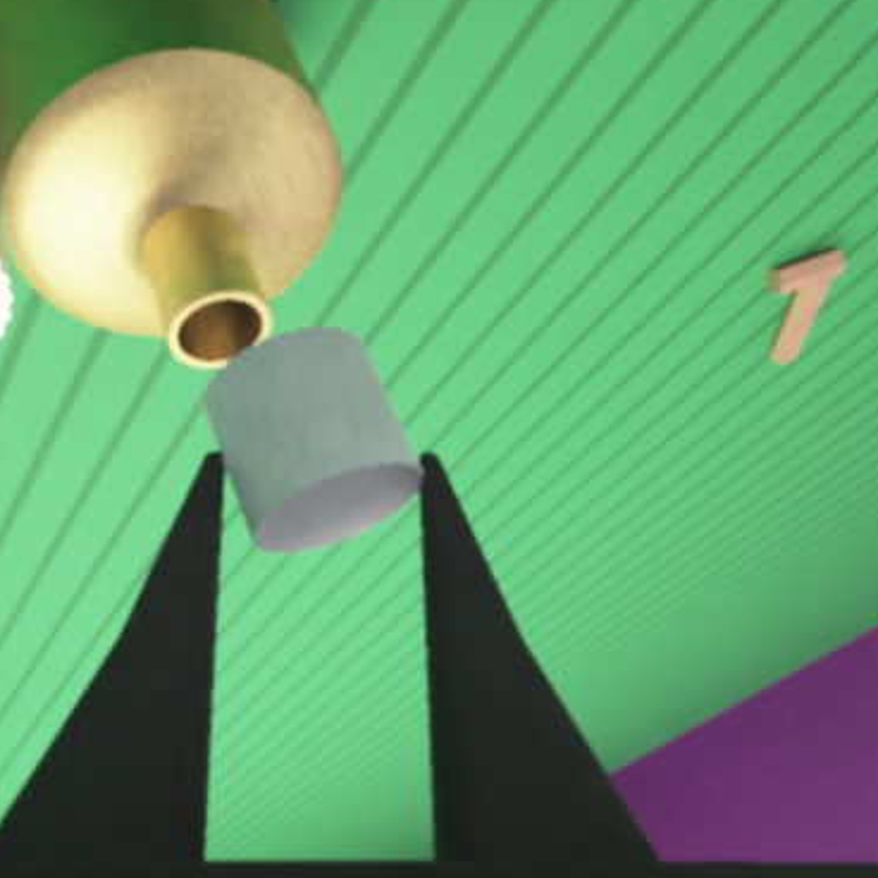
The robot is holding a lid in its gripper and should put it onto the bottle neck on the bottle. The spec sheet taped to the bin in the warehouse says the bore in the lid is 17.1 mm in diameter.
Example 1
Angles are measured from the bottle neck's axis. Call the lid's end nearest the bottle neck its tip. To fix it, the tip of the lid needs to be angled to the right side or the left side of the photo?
It needs to be angled to the right side.

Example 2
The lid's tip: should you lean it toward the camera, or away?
away

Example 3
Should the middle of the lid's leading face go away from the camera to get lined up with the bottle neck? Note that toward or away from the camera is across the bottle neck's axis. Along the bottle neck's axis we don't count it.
Yes
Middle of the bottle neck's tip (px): (220, 331)
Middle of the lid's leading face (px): (285, 380)
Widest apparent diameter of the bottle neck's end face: 108 px
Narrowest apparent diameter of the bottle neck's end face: 73 px
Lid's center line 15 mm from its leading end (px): (326, 480)
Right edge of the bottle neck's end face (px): (271, 314)
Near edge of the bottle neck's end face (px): (206, 295)
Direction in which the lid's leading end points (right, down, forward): [-0.35, -0.86, 0.36]
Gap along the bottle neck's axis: 18.4 mm
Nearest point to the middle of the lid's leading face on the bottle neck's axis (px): (253, 429)
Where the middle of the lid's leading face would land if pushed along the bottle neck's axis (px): (248, 280)
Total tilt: 9°
